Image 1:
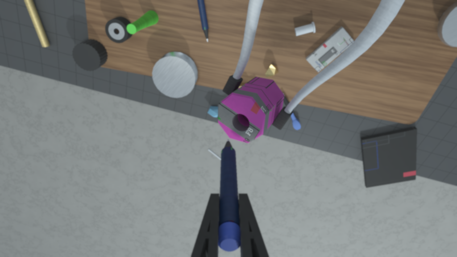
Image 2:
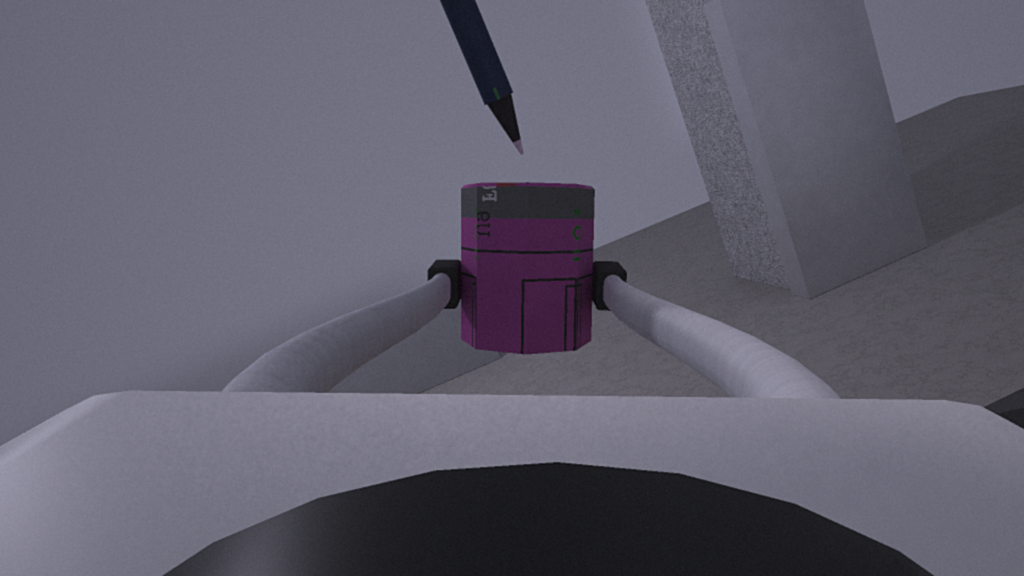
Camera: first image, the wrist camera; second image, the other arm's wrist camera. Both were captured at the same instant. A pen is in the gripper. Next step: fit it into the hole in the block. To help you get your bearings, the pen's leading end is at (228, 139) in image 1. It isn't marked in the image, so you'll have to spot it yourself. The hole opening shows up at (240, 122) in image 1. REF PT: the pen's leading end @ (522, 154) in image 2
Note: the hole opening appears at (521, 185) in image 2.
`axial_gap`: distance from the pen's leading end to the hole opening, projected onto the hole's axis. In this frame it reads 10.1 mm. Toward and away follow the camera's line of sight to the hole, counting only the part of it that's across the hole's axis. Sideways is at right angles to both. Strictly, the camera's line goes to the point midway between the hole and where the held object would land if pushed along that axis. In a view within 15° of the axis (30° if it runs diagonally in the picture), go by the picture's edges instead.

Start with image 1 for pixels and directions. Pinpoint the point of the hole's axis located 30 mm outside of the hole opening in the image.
(221, 140)
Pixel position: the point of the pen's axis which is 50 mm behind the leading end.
(228, 183)
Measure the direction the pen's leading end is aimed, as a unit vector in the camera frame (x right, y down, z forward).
[0.00, -0.45, 0.89]
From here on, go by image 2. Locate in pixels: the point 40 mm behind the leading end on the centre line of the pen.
(468, 26)
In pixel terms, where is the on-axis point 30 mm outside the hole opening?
(522, 80)
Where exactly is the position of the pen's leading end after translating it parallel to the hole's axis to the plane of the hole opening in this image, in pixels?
(521, 187)
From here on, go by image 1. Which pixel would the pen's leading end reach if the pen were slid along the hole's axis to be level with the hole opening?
(234, 133)
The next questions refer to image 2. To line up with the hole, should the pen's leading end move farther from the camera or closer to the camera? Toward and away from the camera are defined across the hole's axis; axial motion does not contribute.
Closer
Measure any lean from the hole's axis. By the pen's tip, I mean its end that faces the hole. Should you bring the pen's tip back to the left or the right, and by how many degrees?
The left, 24°
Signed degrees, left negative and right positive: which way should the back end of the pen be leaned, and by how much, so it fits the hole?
+24°
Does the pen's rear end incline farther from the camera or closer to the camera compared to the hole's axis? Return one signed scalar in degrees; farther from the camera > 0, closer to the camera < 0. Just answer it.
-12
